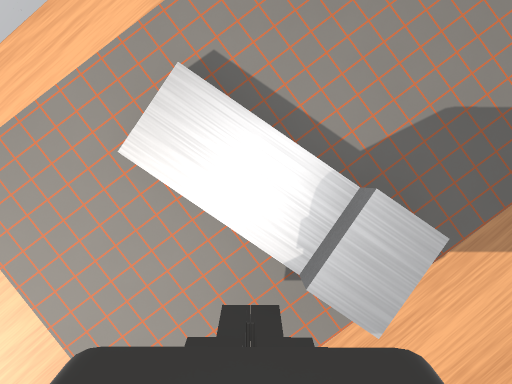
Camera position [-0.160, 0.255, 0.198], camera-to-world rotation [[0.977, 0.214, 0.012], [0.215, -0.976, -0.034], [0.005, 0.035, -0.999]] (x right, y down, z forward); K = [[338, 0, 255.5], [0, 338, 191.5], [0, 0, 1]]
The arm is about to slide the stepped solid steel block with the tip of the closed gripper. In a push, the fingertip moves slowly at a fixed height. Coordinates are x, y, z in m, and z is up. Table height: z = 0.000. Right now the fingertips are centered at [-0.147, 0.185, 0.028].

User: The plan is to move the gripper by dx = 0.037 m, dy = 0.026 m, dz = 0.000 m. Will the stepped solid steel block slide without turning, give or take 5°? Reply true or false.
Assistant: false
